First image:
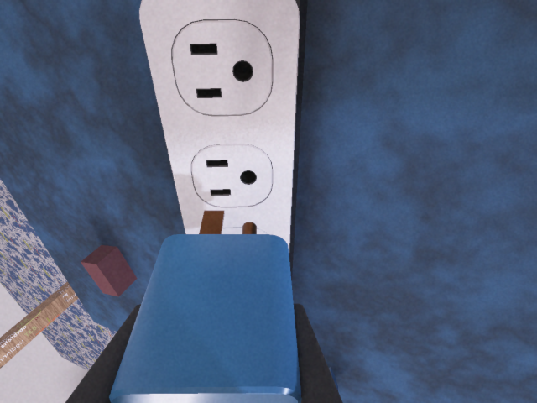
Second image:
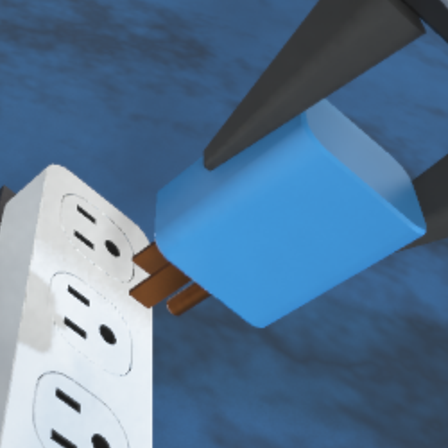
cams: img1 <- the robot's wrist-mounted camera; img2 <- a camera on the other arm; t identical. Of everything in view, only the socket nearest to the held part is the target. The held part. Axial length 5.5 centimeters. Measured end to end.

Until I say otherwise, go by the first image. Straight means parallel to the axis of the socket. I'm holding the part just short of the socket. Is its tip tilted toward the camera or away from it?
Toward the camera.

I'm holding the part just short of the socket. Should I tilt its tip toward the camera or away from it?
Away from the camera.

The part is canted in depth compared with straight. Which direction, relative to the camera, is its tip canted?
Toward the camera

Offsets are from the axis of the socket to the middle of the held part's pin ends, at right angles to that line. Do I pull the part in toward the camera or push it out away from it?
Pull it in toward the camera, 5 mm.

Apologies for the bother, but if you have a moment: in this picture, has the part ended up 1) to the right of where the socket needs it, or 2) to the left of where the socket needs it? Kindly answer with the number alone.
1
